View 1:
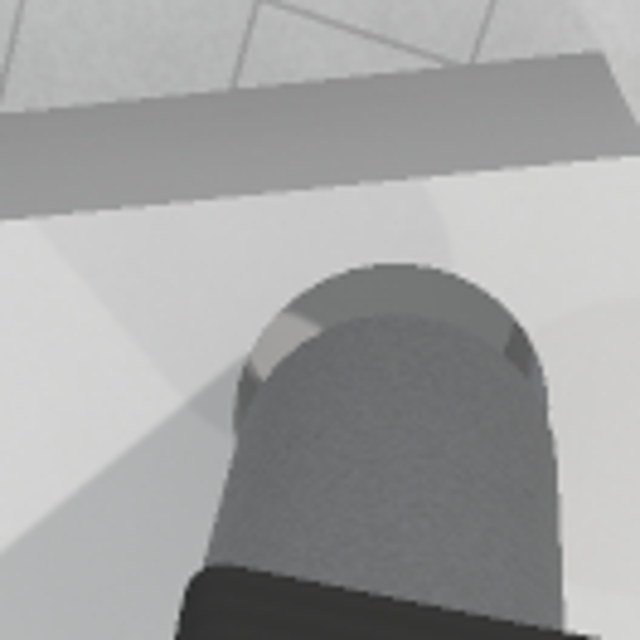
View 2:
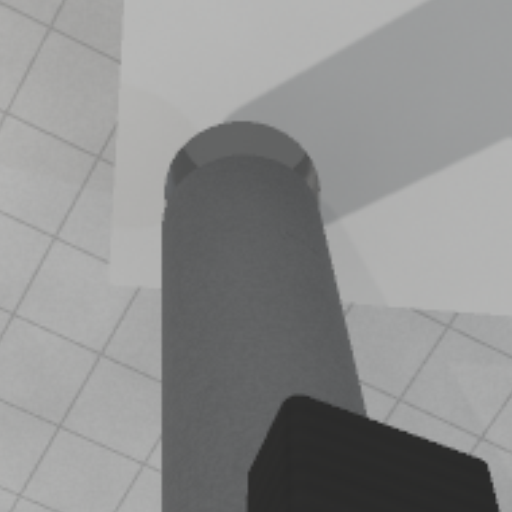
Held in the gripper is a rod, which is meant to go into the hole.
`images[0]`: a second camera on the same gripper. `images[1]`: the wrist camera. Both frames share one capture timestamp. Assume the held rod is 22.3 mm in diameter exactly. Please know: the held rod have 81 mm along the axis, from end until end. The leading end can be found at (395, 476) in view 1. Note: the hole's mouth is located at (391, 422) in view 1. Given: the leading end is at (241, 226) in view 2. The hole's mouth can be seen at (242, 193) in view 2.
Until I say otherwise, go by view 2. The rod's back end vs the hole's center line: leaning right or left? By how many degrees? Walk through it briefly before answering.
Leading end at (241, 226)
30 mm back along its center line: (256, 355)
If it were straight, that would be at (235, 347)
The difference has a component of 21.4 px right
At about 8.5 px/mm, that's 21.4 / 8.5 = 2.5 mm
Its back end leans asin(2.5 / 30) = 5° that way, so its leading end points left
Final answer: 5° right

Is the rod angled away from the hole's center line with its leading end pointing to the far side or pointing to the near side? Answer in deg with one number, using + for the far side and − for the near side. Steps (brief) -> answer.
If it were straight, the rod would be seen about 28° from end-on
It's seen about 30° from end-on
Its back end leans 30 - 28 = 2° to the far side, so its leading end points to the near side
Final answer: -2
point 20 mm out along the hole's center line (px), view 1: (404, 537)
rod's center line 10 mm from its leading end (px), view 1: (388, 533)
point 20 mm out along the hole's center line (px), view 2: (238, 260)
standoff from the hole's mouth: 10.1 mm
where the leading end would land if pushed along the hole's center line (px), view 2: (243, 193)
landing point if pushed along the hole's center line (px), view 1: (388, 421)
